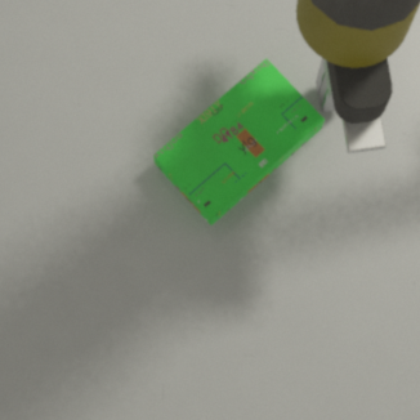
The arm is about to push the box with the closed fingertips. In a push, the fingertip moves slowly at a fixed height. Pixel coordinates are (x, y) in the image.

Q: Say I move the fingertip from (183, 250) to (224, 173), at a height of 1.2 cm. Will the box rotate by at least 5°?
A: No.
